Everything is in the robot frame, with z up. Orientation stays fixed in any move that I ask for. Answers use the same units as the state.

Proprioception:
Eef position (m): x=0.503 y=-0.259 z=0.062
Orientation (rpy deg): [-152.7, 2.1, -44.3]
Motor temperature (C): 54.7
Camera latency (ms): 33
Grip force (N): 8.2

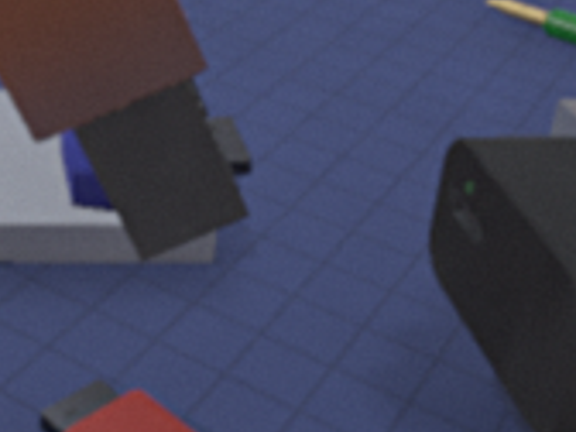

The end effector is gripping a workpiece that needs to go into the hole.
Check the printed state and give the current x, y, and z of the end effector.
x=0.503 y=-0.259 z=0.062
